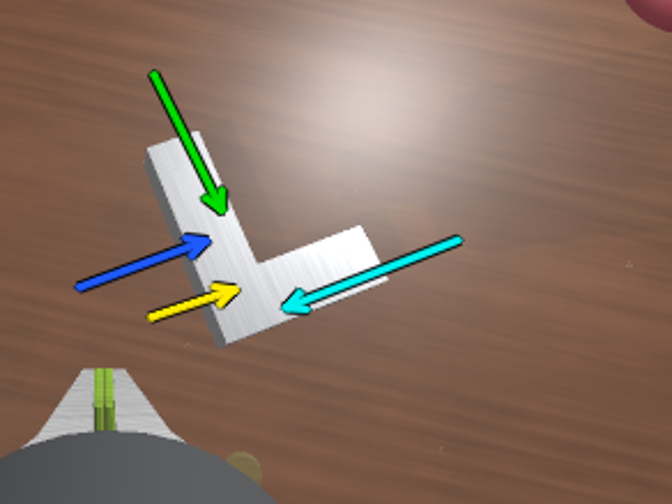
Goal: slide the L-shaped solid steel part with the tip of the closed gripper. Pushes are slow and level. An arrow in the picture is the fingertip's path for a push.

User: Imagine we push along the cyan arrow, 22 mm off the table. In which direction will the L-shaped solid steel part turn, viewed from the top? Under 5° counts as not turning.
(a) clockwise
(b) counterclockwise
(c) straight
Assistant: a

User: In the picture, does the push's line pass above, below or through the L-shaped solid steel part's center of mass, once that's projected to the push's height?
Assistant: Below it

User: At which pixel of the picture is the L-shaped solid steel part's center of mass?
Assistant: [244, 251]

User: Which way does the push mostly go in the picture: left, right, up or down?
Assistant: left
